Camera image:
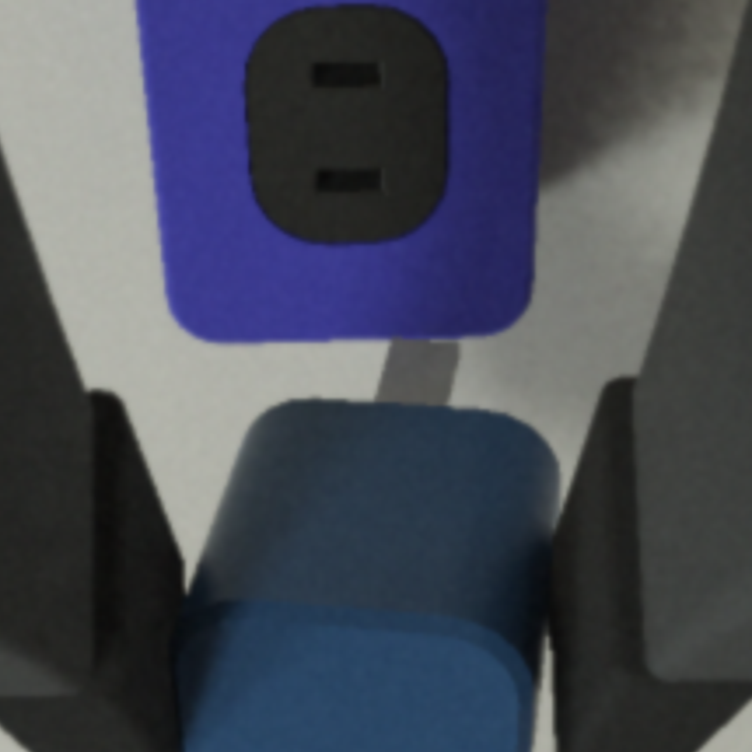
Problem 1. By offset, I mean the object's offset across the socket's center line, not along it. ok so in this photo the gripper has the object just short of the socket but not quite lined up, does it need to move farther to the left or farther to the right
farther to the left
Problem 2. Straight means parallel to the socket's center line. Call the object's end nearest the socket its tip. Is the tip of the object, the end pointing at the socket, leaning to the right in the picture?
Yes
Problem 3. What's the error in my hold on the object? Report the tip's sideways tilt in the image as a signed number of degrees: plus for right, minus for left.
9°
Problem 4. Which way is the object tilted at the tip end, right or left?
Right
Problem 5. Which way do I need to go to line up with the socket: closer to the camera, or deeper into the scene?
Closer to the camera.
